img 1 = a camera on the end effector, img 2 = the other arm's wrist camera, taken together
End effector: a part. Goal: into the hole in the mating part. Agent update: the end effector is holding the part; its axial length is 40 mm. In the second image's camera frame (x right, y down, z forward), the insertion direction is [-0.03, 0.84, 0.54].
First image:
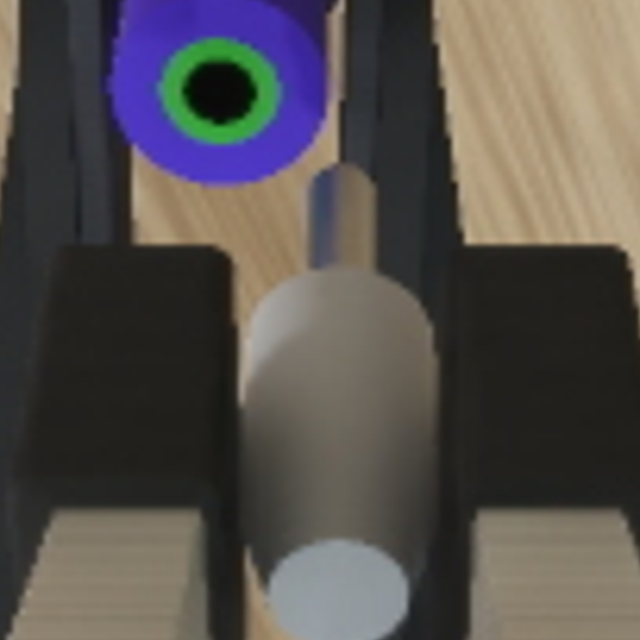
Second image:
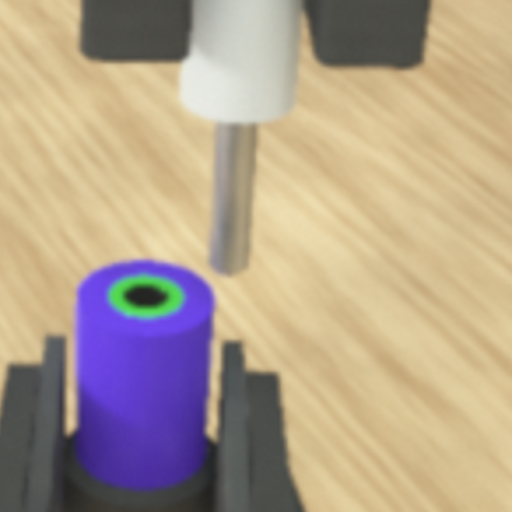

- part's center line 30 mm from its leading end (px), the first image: [338, 476]
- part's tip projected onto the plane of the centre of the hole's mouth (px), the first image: [340, 141]
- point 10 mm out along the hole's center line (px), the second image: [149, 210]
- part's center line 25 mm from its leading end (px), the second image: [242, 26]
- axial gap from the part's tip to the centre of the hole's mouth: 5.7 mm
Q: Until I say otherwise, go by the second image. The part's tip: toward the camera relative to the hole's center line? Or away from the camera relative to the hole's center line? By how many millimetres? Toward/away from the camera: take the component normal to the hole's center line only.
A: toward, 3.1 mm
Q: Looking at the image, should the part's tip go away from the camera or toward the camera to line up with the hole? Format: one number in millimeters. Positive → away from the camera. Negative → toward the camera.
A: 3.1
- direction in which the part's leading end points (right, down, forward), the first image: [0.00, -0.60, 0.80]
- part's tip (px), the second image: [228, 268]
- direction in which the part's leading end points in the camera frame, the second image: [-0.03, 0.86, 0.51]
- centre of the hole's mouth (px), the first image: [219, 91]
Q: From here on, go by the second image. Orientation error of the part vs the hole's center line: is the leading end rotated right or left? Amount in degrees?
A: 0°
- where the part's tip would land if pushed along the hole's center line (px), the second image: [224, 317]
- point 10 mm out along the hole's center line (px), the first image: [212, 173]
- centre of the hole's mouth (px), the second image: [145, 296]
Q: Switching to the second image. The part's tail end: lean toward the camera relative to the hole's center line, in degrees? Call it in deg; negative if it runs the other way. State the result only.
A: -2
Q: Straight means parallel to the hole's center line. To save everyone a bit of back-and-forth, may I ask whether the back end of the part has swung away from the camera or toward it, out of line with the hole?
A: Away
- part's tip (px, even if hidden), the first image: [340, 187]
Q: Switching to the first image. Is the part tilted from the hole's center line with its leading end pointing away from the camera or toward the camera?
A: away
